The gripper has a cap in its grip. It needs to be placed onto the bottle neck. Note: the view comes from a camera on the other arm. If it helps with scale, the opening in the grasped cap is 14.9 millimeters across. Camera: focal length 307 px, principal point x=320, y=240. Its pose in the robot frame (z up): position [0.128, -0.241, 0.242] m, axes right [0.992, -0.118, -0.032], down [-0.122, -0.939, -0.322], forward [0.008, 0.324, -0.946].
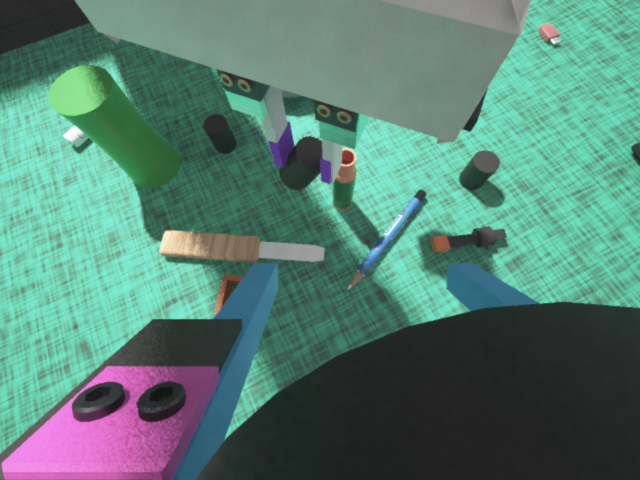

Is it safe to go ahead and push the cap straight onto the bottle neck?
Not yet. Tilt the cap's rear end 27° left and 5° away from the camera, pivoting on its lower end. Shift the cap 33.5 mm right and 14.4 mm away from the camera. Then push it straight on.
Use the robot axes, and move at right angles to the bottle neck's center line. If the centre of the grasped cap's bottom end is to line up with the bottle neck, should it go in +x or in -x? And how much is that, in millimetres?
+x, 34.4 mm
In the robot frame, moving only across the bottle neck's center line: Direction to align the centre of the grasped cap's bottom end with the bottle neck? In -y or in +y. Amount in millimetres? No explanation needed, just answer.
+y, 11.8 mm
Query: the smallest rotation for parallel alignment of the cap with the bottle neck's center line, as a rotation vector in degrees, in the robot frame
[-7, -26, 0]
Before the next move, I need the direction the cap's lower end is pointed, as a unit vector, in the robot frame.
[-0.44, 0.11, -0.89]
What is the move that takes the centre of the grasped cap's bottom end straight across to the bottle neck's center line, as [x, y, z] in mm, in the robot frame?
[34.4, 11.8, 0.0]
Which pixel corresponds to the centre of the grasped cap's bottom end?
x=294, y=175
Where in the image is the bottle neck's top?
x=345, y=157
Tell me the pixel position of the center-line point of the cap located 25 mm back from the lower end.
x=310, y=156
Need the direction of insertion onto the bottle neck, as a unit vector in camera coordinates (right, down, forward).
[0.03, 0.32, 0.95]
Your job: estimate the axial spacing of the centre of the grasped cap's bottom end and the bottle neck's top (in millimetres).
5.1 mm
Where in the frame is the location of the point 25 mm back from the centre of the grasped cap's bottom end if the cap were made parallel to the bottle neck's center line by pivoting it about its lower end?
x=289, y=151
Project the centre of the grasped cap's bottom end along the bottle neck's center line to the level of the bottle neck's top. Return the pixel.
x=295, y=179
